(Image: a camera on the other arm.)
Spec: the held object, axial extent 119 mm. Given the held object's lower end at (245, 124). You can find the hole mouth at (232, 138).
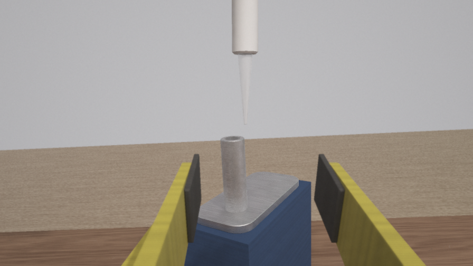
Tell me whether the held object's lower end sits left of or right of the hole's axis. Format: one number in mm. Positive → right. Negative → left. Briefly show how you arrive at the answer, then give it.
Bottom at (245, 124), hole at (232, 138)
Gap along the axis ≈ 6.8 mm
Pushed straight in, it lands at (245, 135)
Its miss has a component of 13.7 px right
Scale that way ≈ 1.7 px/mm
Offset = 13.7 / 1.7 = 8.1 mm
Final answer: 8.1
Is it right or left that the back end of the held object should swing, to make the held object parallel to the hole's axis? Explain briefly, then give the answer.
Bottom at (245, 124)
50 mm back along its center line: (245, 37)
If it were straight, that would be at (241, 36)
The difference has a component of 3.9 px right
At about 1.76 px/mm, that's 3.9 / 1.76 = 2.2 mm
Its back end leans asin(2.2 / 50) = 3° that way, so its bottom points left
Final answer: left
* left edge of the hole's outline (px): (224, 138)
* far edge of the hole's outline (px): (232, 136)
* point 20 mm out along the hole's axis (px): (230, 103)
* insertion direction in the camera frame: [0.05, 0.98, 0.20]
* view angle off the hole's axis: 77 deg
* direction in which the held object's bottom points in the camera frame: [0.01, 0.99, 0.15]
